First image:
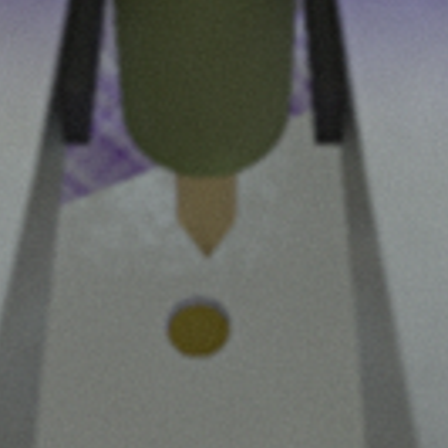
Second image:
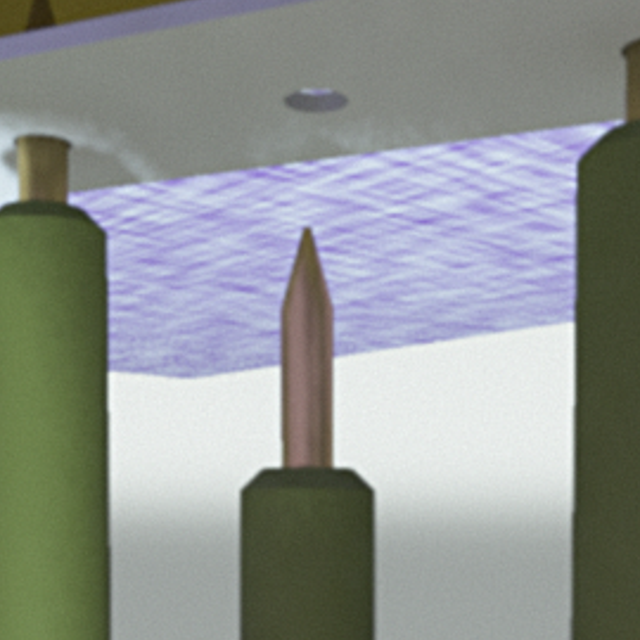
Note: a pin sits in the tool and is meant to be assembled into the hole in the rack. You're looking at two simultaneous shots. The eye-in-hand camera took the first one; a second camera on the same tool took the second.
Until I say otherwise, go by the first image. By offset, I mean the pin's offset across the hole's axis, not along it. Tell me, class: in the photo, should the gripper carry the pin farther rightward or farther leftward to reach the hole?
It should carry it farther leftward.
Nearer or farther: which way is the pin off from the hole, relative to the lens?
Farther
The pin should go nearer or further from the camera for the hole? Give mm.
Nearer, 2 mm.
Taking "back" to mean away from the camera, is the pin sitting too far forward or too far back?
too far back
